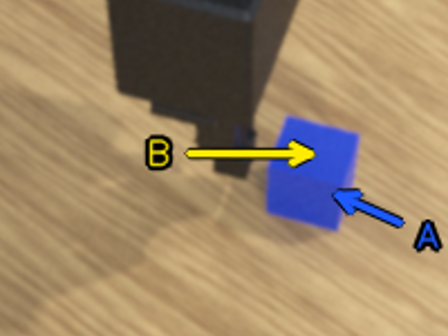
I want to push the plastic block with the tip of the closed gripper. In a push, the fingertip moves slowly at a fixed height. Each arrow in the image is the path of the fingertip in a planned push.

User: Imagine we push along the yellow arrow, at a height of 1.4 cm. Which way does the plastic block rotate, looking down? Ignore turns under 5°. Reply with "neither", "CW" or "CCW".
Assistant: CW
